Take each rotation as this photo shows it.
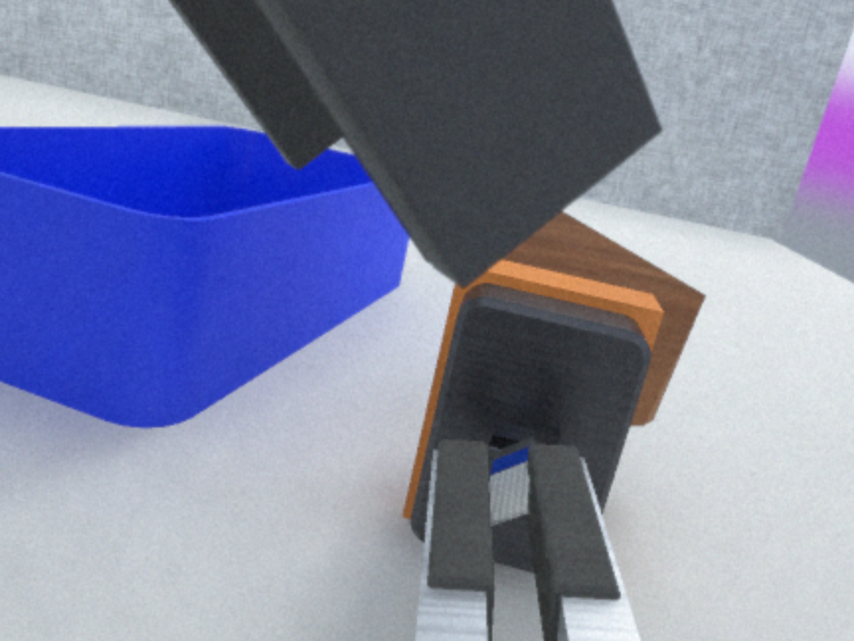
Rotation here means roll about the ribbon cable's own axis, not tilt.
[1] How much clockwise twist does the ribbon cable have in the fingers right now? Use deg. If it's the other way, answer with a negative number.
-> -29
